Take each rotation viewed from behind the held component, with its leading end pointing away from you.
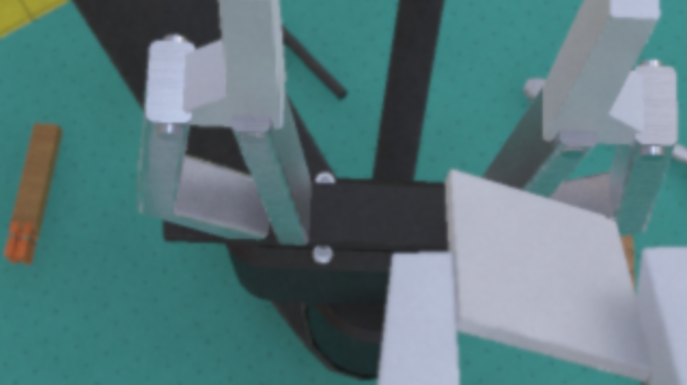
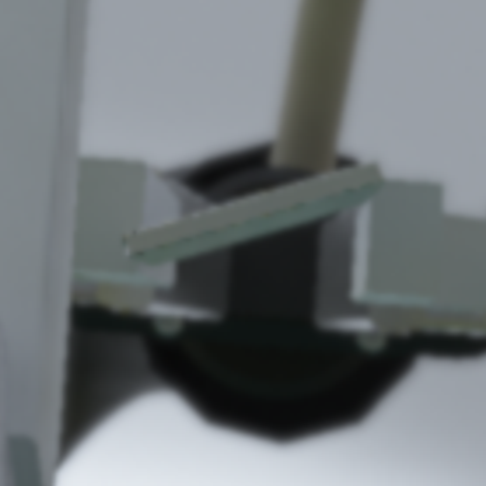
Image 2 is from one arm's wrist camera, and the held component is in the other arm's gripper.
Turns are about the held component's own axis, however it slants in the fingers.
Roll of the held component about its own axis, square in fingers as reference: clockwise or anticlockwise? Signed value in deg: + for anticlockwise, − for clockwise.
-20.9
